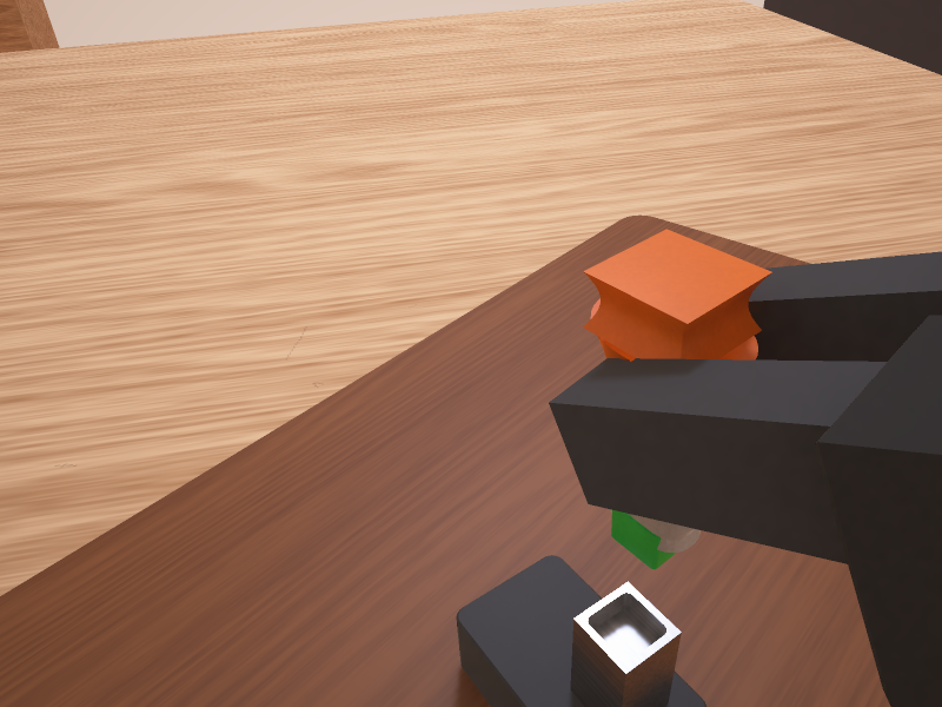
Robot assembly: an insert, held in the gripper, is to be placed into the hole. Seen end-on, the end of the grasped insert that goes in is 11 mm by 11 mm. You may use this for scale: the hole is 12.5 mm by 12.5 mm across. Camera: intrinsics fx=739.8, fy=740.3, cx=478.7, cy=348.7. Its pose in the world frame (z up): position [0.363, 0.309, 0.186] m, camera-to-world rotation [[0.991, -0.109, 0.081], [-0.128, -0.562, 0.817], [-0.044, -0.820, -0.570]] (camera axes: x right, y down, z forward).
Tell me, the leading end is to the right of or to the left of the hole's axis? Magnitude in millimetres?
3 mm right
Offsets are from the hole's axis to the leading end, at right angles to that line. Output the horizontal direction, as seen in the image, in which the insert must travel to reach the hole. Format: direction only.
left
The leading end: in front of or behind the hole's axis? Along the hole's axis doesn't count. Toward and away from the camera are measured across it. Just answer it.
In front
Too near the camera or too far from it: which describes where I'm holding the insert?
Too near the camera.
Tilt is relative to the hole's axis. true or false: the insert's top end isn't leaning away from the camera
true
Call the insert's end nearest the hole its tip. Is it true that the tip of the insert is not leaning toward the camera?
Yes
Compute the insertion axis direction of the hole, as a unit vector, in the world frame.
[0.00, 0.00, -1.00]
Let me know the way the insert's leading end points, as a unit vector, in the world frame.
[0.03, 0.02, -1.00]
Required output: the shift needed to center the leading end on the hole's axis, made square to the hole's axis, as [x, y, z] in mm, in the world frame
[-2.1, 1.7, 0.0]
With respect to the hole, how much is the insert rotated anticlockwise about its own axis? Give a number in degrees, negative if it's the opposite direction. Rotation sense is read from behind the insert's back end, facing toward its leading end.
3
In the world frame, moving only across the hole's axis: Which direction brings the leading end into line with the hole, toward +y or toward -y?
+y
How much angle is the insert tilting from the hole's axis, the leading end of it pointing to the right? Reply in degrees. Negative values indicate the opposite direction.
1
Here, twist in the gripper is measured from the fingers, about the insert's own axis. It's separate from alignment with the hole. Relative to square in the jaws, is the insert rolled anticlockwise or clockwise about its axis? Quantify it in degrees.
7 degrees clockwise
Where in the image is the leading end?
(651, 538)
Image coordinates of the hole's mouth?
(626, 625)
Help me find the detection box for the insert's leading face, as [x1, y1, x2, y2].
[611, 508, 691, 571]
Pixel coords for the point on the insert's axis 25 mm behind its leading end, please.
(660, 440)
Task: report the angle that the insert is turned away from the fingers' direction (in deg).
65
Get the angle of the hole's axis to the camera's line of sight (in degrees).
35
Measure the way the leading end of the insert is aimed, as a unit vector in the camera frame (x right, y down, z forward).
[0.08, 0.80, 0.59]
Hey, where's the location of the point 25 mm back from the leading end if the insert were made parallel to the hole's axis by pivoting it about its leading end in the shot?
(664, 437)
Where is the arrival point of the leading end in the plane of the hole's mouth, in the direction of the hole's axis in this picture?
(638, 631)
